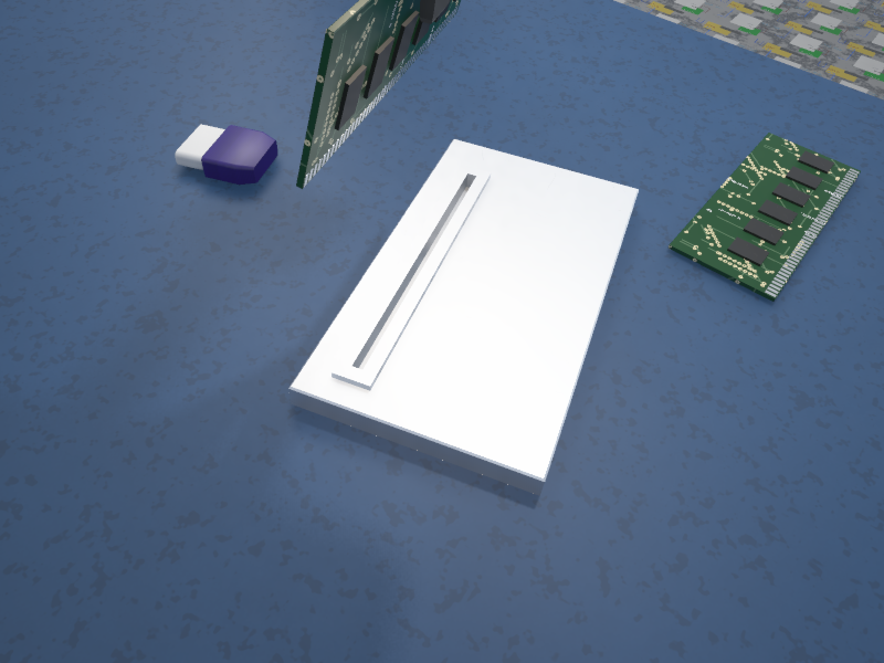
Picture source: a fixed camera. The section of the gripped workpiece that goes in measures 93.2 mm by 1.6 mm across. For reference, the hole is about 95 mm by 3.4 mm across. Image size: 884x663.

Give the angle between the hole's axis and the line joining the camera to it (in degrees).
46 degrees
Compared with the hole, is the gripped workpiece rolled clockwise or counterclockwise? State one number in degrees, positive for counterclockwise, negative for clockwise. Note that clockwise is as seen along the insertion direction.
-1
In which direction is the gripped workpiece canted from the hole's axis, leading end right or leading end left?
Left
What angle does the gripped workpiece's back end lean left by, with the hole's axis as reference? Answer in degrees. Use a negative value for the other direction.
-14
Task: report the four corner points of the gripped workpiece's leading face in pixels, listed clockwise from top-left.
[448, 15], [453, 18], [307, 184], [301, 180]
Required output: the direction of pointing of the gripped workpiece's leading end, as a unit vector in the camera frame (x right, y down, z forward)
[-0.30, 0.54, 0.79]
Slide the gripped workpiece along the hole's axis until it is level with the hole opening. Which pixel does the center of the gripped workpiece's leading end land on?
[389, 246]
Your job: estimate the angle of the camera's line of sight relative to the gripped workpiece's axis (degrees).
54 degrees
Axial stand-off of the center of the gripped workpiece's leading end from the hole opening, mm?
56.1 mm
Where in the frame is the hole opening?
[422, 258]
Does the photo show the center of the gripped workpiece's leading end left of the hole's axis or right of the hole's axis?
Left
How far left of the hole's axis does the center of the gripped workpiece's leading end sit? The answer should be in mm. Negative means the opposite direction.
10.6
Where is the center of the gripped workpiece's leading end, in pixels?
[388, 86]
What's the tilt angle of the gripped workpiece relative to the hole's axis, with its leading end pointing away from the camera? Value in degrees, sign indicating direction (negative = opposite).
6
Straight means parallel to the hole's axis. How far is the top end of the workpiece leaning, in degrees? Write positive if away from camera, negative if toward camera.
-6°
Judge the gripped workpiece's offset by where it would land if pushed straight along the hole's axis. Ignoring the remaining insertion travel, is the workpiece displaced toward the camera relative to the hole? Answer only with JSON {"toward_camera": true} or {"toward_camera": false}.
{"toward_camera": false}
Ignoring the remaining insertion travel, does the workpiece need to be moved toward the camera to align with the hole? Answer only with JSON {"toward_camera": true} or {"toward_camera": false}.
{"toward_camera": true}
